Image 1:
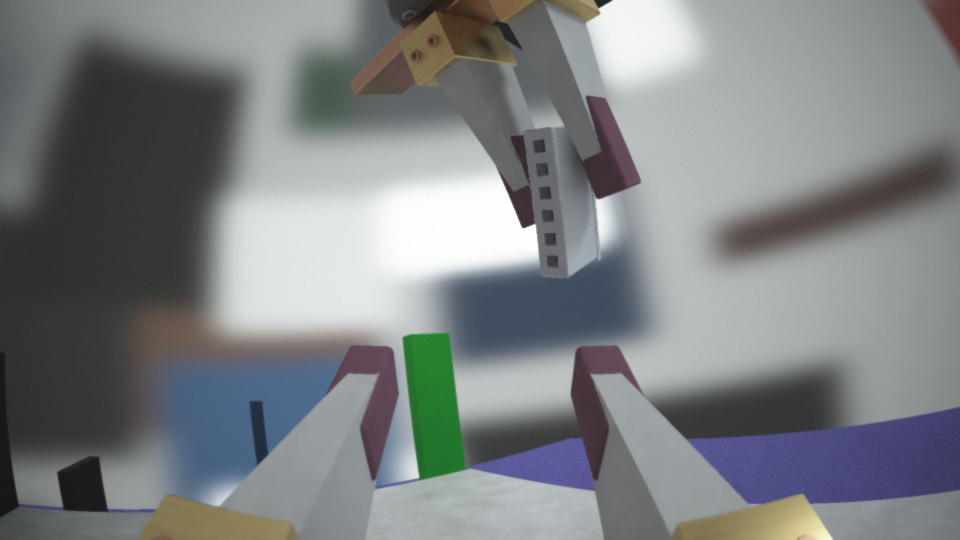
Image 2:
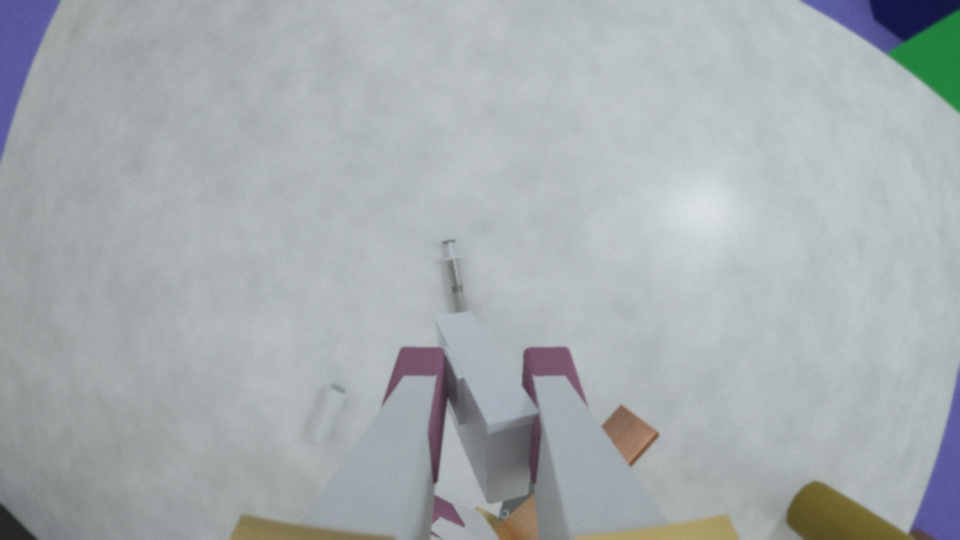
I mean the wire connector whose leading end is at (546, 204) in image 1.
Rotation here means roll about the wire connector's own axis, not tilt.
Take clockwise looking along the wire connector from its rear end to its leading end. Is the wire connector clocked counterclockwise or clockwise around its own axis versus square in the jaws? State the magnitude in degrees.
counterclockwise, 18°

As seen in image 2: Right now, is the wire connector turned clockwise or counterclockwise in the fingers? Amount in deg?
counterclockwise, 18°

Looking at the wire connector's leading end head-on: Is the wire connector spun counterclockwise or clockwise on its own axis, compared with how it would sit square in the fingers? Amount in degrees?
clockwise, 18°

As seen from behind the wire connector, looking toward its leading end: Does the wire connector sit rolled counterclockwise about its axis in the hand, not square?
yes

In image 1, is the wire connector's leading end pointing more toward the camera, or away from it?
toward
